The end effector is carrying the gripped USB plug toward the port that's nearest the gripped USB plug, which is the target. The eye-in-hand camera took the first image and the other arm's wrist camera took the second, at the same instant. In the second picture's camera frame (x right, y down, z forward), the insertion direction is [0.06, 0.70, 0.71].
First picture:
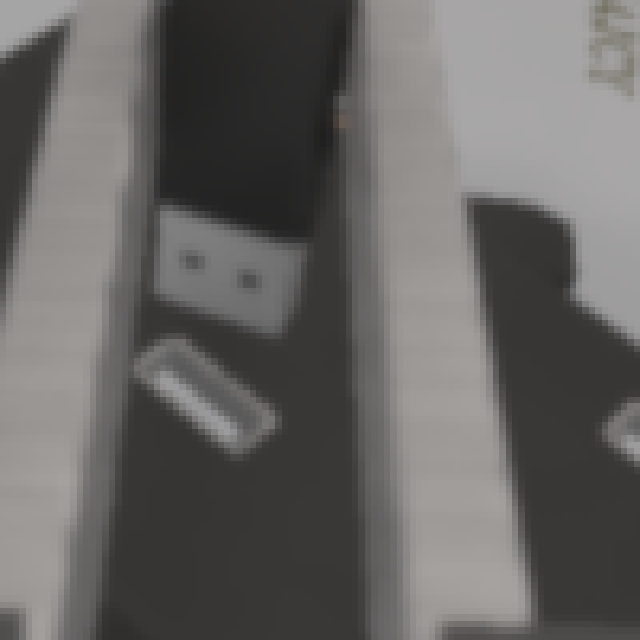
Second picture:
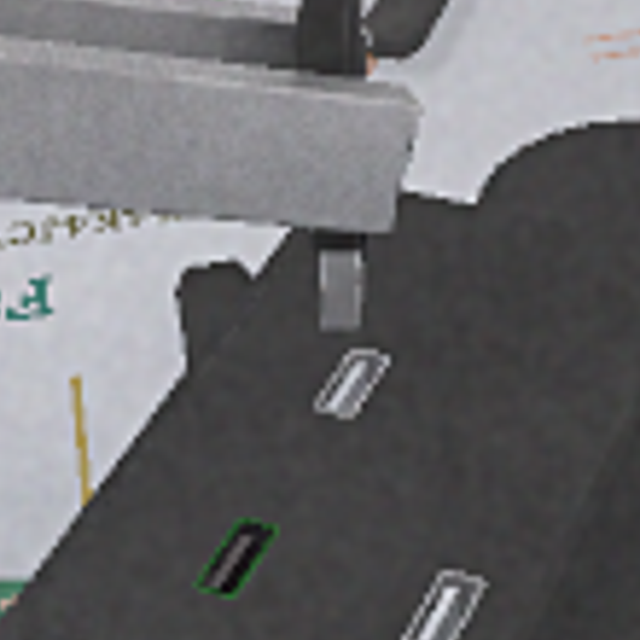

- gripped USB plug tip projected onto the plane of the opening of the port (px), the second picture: (352, 382)

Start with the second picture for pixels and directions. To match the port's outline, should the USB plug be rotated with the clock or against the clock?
with

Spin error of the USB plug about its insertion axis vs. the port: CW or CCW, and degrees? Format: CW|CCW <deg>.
CCW 20
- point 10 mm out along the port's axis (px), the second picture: (346, 323)

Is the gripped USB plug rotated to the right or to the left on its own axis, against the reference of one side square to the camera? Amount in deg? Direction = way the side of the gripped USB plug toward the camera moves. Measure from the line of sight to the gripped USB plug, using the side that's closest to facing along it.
6 deg left
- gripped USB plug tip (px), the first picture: (224, 299)
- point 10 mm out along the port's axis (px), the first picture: (219, 323)

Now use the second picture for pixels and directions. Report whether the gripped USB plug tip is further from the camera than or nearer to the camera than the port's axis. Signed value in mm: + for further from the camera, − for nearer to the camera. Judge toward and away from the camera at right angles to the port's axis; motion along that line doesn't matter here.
0.0

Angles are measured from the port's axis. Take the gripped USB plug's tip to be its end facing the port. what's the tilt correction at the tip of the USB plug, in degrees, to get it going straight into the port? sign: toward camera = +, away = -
-4°

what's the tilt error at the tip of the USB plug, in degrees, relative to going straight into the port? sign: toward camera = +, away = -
+4°
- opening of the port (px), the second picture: (352, 382)
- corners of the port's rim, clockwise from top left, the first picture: (138, 368), (174, 340), (271, 419), (236, 449)

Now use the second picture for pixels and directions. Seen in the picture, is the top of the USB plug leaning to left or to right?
right

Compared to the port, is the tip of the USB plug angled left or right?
Left.
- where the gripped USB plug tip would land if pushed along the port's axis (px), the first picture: (204, 394)

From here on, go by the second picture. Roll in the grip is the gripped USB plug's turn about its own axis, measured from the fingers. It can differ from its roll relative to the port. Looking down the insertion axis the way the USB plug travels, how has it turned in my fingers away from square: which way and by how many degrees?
Clockwise, 20 degrees

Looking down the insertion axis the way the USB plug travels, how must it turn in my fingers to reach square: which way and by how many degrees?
Counterclockwise, 20 degrees
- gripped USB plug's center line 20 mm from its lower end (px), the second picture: (337, 168)
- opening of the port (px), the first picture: (204, 394)
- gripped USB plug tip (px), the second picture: (344, 303)
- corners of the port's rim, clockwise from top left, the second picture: (354, 350), (387, 358), (350, 415), (316, 407)
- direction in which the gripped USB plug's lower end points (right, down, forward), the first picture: [-0.11, 0.80, 0.60]

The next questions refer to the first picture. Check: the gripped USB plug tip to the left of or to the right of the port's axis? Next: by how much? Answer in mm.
0.0 mm
